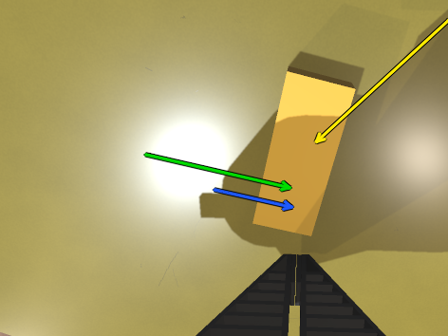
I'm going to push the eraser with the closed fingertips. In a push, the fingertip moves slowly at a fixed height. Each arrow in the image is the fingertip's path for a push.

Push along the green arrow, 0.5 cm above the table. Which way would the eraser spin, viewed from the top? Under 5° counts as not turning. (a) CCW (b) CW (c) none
a
